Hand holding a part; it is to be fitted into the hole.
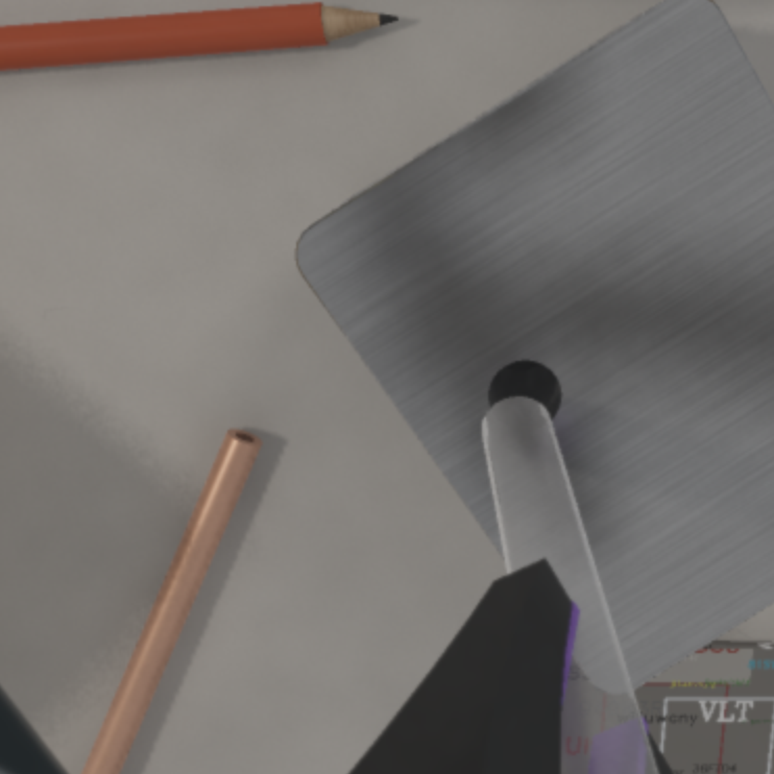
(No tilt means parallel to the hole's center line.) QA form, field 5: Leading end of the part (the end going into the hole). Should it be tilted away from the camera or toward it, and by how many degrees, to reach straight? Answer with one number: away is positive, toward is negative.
12°

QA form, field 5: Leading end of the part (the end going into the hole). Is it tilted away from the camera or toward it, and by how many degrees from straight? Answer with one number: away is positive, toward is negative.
-12°

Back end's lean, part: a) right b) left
a

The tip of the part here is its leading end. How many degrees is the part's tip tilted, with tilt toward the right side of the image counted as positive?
-4°

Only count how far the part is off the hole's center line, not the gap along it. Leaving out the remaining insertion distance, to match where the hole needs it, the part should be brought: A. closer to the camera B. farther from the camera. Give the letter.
A

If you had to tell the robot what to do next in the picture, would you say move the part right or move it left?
I'd say move it right.

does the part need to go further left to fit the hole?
no
